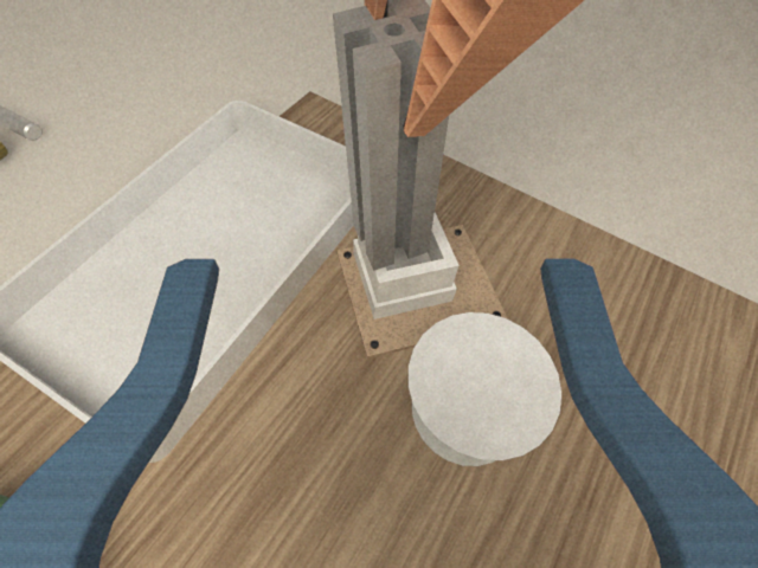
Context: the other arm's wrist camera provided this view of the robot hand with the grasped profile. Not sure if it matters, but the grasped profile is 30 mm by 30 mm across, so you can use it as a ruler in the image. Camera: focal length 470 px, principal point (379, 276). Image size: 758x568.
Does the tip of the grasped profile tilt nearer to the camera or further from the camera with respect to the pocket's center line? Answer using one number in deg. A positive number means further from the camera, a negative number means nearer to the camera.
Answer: 4

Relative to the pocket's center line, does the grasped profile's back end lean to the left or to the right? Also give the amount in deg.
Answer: left, 2 deg

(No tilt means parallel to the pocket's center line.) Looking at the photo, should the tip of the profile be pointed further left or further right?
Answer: It should be pointed further left.

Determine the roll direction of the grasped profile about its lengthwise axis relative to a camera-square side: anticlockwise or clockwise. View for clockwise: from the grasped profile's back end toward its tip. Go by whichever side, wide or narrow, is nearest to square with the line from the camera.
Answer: anticlockwise

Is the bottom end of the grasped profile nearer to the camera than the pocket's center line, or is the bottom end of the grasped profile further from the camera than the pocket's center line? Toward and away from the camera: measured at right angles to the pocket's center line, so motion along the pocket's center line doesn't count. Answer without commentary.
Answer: nearer

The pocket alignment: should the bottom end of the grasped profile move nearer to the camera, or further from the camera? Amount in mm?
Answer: further, 4.3 mm

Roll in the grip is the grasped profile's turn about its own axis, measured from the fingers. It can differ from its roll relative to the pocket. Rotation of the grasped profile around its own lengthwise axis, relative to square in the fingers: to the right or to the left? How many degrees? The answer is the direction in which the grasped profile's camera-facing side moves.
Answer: 0 deg

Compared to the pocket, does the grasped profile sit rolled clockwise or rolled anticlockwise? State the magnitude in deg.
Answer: anticlockwise, 5 deg

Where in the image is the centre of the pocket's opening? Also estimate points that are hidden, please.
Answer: (406, 241)

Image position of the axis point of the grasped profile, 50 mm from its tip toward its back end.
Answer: (391, 173)

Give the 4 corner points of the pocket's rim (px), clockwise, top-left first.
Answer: (370, 224), (424, 214), (444, 258), (386, 271)

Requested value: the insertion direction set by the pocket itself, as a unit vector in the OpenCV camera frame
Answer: [-0.04, 0.54, 0.84]

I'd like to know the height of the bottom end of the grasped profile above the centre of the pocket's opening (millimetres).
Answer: 6.2 mm

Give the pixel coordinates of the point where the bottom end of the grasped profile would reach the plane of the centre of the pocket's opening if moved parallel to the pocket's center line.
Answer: (389, 245)

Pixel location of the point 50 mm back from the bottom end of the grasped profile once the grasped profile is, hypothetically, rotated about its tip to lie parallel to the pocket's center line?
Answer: (397, 168)
